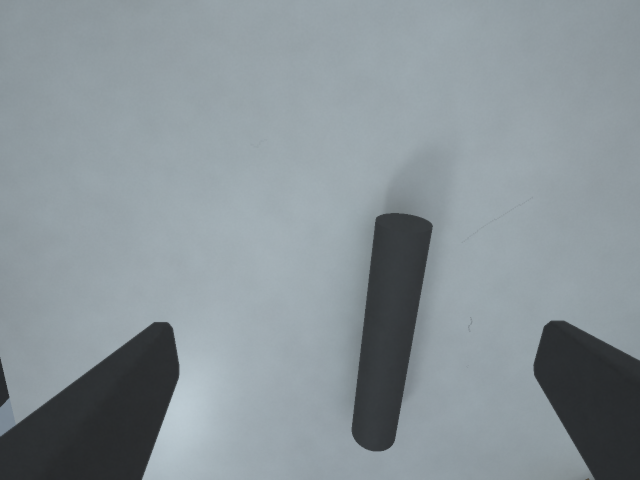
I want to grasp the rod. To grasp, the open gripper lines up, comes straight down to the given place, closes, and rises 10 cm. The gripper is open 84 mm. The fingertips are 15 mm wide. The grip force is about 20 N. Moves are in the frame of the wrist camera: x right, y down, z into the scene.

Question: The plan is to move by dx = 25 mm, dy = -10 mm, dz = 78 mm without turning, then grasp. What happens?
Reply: It slips out of the fingers as they lift.
